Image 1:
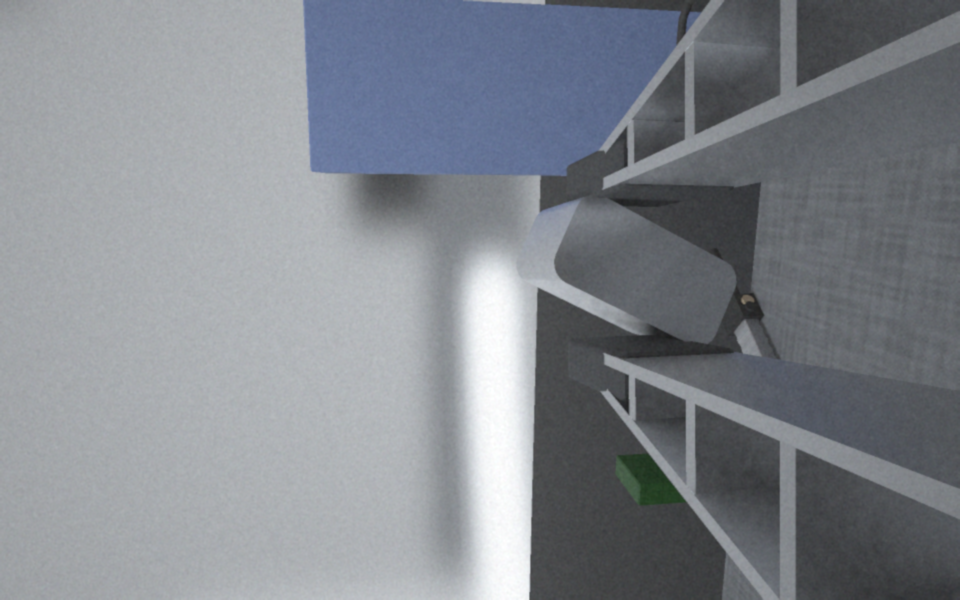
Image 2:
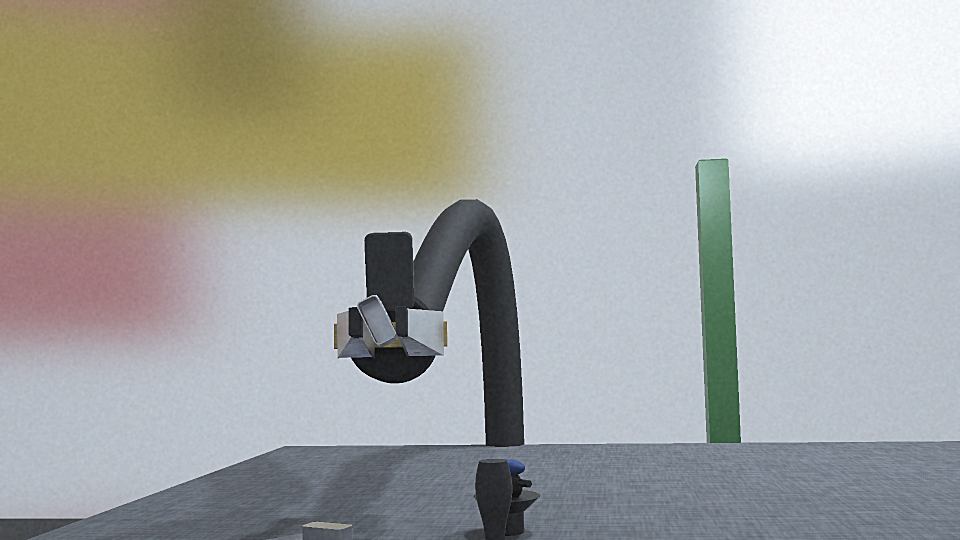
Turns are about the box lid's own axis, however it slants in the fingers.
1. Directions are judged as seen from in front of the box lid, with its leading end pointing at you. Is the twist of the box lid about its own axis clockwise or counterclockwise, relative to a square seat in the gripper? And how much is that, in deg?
counterclockwise, 25.7 deg

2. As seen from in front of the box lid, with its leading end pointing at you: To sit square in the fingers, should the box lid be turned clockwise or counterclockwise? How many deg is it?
clockwise, 25.7 deg

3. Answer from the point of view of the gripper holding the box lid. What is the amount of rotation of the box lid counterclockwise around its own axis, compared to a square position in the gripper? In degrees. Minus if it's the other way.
-25.7
